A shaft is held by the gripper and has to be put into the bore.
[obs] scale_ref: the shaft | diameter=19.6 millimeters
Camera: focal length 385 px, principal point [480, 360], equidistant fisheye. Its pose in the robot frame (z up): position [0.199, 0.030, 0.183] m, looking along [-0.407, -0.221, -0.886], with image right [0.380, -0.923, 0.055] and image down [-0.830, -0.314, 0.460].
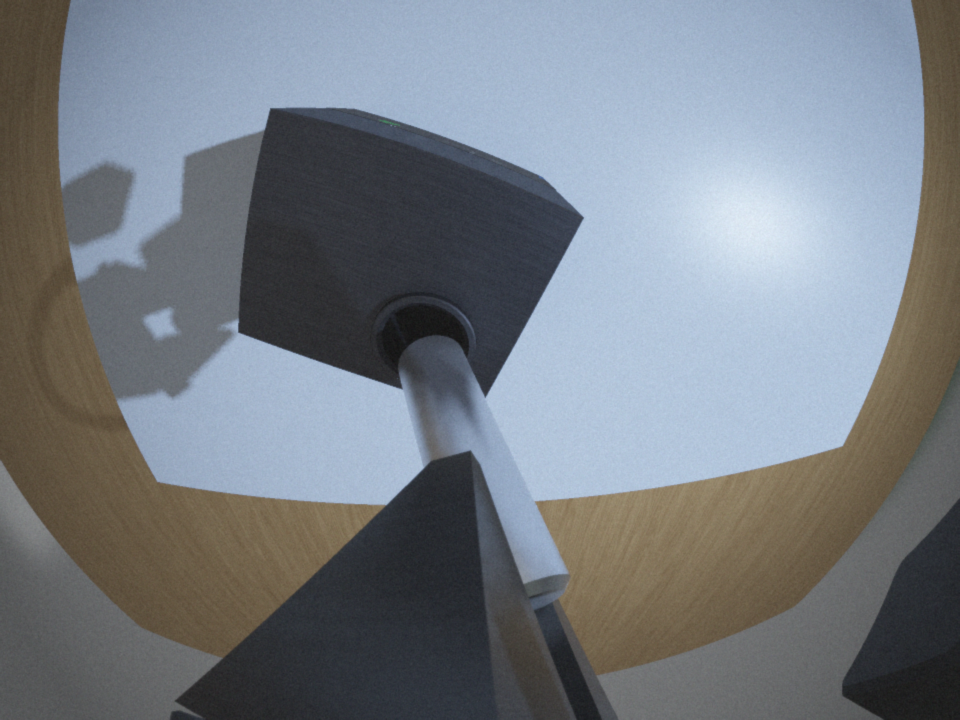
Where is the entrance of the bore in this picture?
[422, 345]

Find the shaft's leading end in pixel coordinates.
[430, 359]

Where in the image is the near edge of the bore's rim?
[429, 308]

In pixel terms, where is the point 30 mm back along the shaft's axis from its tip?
[457, 436]

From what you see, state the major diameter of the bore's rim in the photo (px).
84 px

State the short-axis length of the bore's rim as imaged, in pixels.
70 px

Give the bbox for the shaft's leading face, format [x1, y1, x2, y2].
[403, 337, 455, 379]

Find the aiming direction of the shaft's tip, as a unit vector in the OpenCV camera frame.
[-0.31, -0.61, 0.73]

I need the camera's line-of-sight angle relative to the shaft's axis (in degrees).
40 degrees

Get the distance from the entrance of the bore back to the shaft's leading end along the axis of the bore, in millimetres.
3 mm

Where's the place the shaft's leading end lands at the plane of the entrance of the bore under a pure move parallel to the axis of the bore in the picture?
[430, 354]

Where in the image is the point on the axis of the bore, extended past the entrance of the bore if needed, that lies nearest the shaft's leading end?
[421, 350]

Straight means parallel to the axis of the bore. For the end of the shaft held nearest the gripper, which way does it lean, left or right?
right

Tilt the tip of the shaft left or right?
Right

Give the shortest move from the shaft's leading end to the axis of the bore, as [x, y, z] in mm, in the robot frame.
[2.1, 3.4, 0.3]

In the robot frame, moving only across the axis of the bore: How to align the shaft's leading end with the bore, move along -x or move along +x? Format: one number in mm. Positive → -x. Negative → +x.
-2

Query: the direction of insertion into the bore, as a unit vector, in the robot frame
[0.14, 0.00, -0.99]

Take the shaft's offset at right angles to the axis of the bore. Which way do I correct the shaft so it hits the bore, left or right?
left

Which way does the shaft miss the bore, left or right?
right

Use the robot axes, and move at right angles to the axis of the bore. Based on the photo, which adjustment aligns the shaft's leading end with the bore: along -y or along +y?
+y

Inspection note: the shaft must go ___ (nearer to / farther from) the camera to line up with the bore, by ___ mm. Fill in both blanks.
Nearer to, 3 mm

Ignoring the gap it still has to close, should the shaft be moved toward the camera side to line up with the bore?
Yes
